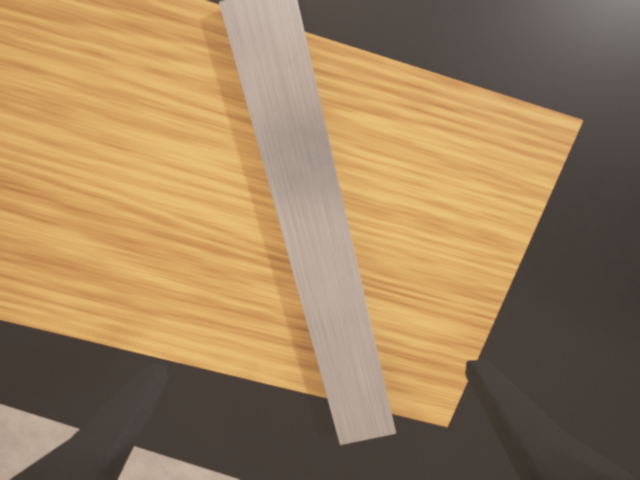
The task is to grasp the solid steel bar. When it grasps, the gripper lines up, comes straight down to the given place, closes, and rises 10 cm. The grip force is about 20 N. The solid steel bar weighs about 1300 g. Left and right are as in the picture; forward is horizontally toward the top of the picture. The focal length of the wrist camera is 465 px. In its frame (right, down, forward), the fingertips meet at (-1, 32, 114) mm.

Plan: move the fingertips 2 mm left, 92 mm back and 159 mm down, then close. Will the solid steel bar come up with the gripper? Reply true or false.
false

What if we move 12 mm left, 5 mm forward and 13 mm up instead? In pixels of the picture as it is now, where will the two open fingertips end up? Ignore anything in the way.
(88, 384) and (428, 379)

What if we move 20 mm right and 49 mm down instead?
(267, 291) and (478, 288)

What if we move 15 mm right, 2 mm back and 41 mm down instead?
(250, 307) and (471, 304)

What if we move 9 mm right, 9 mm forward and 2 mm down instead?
(203, 333) and (502, 329)

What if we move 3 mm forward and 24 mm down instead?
(190, 317) and (441, 314)
